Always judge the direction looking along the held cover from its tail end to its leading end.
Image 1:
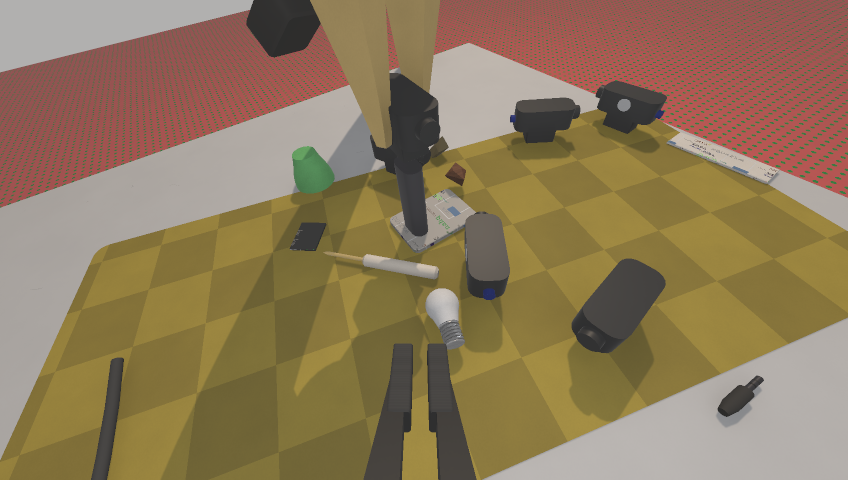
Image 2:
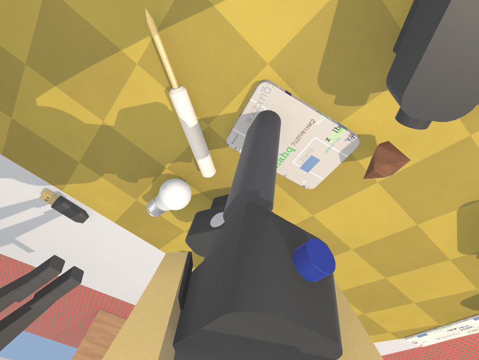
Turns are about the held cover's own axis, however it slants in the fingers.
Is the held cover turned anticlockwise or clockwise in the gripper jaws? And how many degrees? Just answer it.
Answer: 30 deg clockwise
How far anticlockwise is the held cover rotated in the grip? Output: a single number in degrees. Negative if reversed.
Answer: -30
